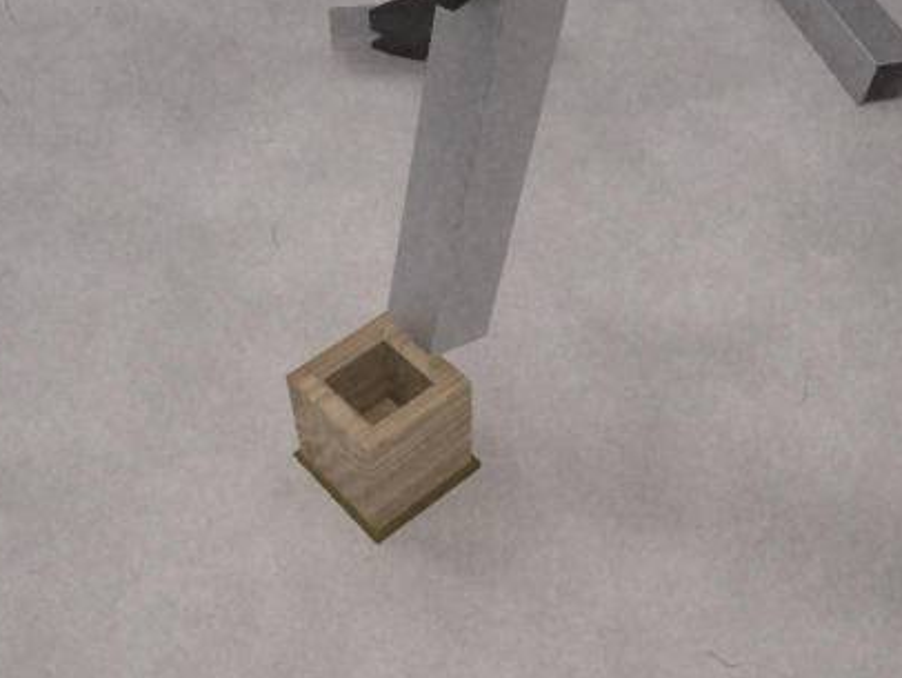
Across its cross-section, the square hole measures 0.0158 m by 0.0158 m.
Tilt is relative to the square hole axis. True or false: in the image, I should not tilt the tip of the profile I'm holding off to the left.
True

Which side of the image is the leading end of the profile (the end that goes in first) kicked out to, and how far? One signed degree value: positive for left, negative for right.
11°

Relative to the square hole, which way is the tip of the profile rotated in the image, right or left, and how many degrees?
Left, 11 degrees

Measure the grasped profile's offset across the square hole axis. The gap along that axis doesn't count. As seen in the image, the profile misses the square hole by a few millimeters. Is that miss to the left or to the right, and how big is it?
To the right, 12.1 mm

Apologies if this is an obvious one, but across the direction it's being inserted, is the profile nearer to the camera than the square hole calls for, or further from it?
further

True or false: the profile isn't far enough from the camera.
False

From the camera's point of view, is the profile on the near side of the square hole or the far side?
The far side.

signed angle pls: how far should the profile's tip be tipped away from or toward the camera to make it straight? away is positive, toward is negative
+9°

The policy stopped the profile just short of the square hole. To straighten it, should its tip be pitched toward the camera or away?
Its tip should be pitched away from the camera.
